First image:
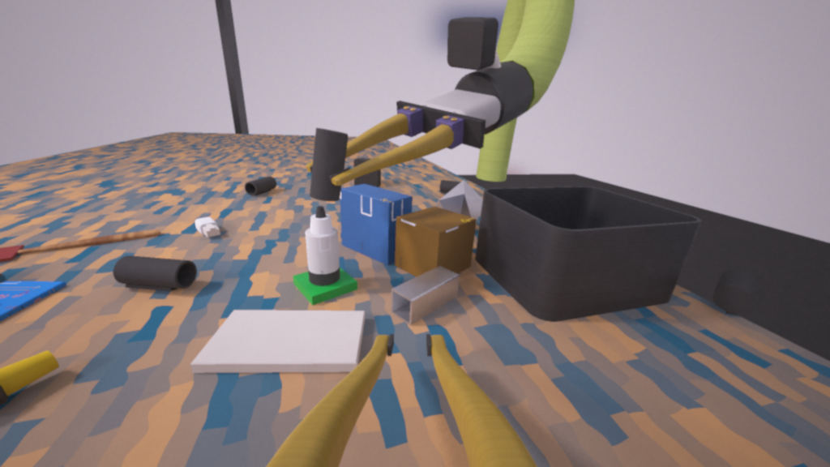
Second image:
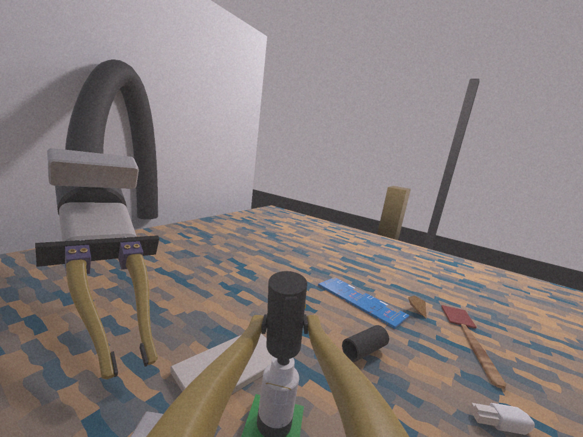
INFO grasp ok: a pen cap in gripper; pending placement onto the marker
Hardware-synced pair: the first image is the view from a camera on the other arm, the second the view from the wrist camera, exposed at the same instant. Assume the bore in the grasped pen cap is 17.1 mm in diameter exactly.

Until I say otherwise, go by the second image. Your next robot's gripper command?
Tilt the pen cap's back end 3 degrees to the right and 8 degrees further from the camera, pivoting on its leading end. Shift the pen cap 1.2 mm to the right and 3.4 mm further from the camera. Then guide it straight on.
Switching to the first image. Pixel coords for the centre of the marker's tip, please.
(320, 207)
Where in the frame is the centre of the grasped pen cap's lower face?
(324, 197)
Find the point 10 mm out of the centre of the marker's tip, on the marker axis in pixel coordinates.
(319, 193)
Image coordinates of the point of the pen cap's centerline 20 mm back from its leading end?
(327, 169)
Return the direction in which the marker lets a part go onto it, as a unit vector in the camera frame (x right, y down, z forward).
[-0.05, 0.93, 0.36]
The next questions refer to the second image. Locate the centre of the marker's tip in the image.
(284, 351)
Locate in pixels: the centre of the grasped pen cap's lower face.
(283, 345)
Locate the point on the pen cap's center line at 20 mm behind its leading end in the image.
(285, 319)
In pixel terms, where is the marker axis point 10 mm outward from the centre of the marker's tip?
(286, 337)
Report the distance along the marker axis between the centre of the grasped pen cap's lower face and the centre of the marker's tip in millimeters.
6.8 mm
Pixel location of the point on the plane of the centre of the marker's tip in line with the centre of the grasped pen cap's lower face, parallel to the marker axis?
(282, 354)
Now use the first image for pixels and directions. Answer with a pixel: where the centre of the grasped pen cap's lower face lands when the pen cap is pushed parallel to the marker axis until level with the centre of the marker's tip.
(325, 206)
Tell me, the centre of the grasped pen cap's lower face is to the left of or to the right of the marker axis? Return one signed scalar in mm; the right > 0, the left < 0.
3.5
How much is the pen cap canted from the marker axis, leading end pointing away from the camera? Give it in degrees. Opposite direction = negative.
-1
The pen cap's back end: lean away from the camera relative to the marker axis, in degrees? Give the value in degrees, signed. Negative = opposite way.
1
